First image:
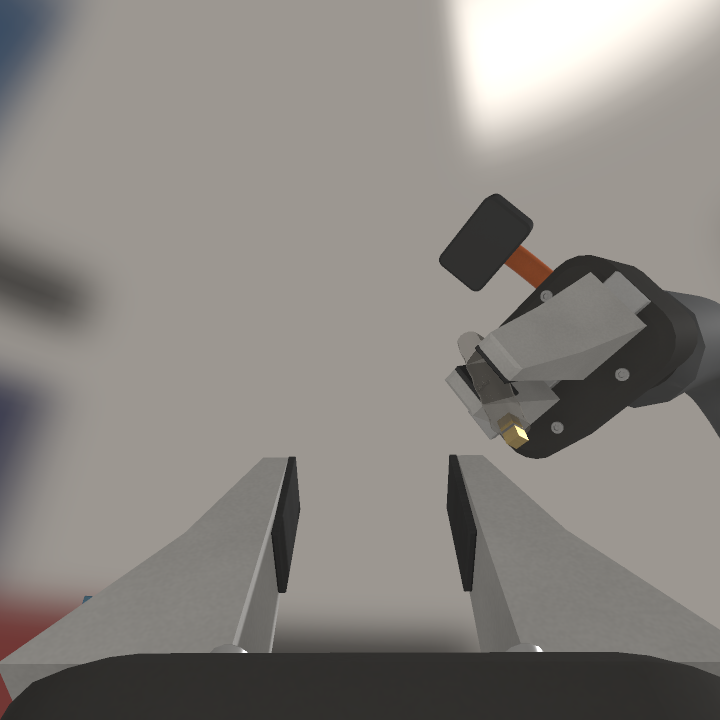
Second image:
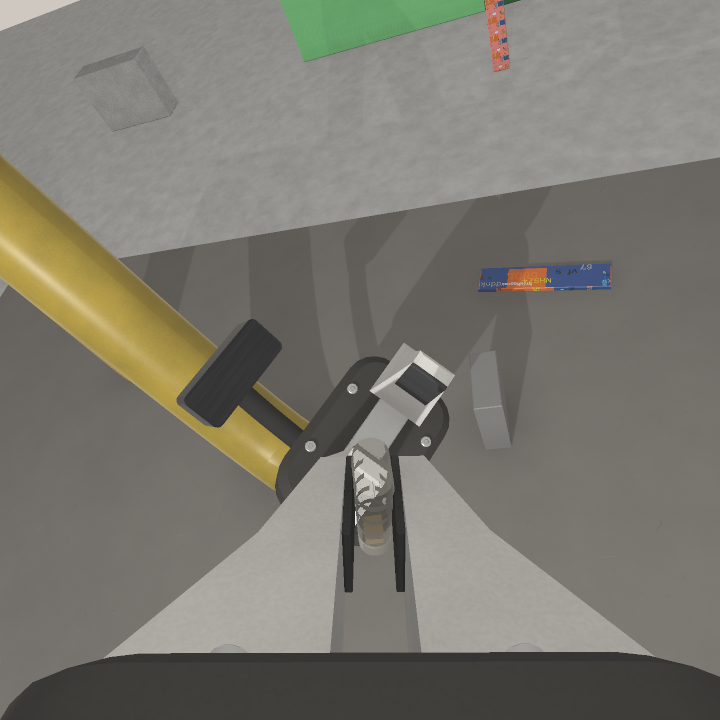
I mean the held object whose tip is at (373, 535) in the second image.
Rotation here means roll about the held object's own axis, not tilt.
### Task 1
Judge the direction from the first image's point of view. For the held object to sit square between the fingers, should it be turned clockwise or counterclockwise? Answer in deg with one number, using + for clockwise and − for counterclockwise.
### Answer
-6
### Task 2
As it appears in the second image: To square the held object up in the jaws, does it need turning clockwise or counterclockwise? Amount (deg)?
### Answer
clockwise, 6°
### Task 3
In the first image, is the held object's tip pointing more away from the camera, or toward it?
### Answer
toward
